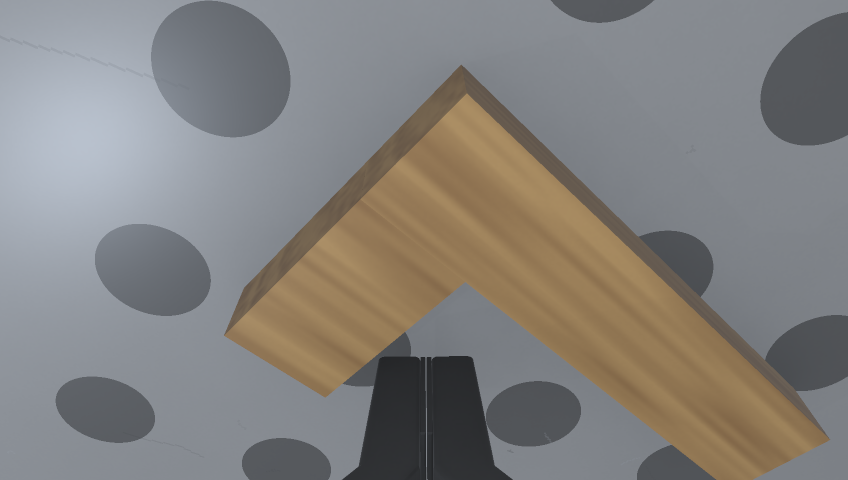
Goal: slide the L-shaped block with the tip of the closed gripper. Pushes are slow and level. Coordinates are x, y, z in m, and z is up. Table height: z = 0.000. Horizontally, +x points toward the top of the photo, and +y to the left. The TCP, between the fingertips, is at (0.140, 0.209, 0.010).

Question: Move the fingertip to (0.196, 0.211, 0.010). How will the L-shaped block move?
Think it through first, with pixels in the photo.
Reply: The push goes from (426, 393) to (417, 167).
In the photo, it goes mostly up.
The center of mass is at (547, 304). Projected to the push's height, it's at (549, 311).
The push's line passes left of the center of mass.
Pushing up, left of the center of mass, turns it clockwise.
Answer: It slides, and turns clockwise by about 40° (seen from above).
